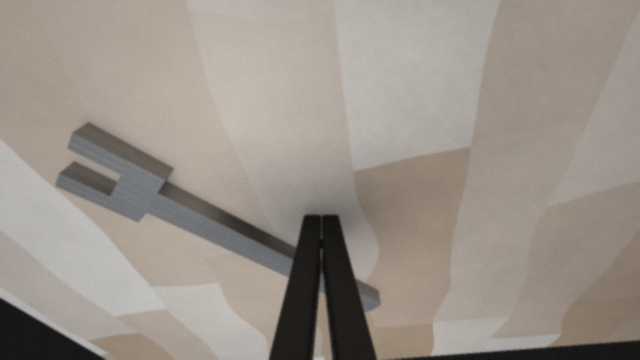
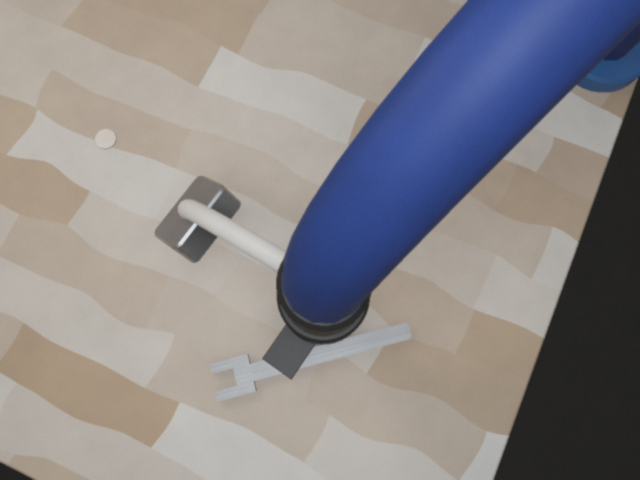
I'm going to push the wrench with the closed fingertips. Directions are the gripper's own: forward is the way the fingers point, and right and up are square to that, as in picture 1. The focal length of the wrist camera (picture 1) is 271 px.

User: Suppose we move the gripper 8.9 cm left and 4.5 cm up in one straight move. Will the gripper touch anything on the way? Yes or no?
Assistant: Yes

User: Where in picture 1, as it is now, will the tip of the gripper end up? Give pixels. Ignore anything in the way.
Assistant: (97, 154)

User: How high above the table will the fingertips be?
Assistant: 0.4 cm

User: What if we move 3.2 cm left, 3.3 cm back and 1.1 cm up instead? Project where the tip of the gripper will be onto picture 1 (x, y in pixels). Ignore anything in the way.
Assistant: (237, 275)
